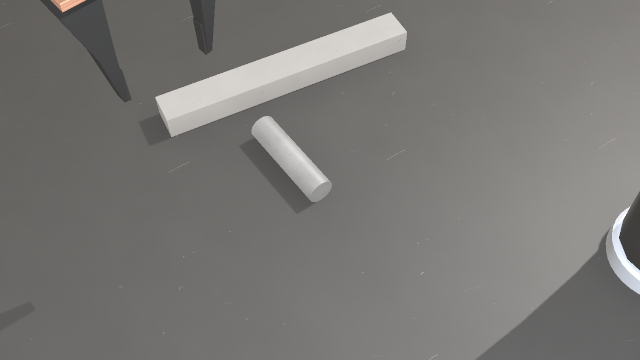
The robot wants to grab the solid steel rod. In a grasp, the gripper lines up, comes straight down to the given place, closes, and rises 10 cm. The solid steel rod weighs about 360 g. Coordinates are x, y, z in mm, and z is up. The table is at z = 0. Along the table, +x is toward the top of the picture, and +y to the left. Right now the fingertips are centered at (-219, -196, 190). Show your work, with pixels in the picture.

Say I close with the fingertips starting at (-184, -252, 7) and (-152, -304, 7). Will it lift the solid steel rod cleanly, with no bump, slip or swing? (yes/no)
Open fingertips: (267, 183) and (323, 154)
Their height above the table: 7 mm
Way in: clear.
The fingers overlap it by 17 mm from their tips.
Width at the pads: 24 mm
Once gripped, the pads press on it head-on.
Weight: about 360 g
Center of mass: (290, 157), 11 mm horizontally from the middle of where it's gripped
The pads can hold that.
Answer: yes
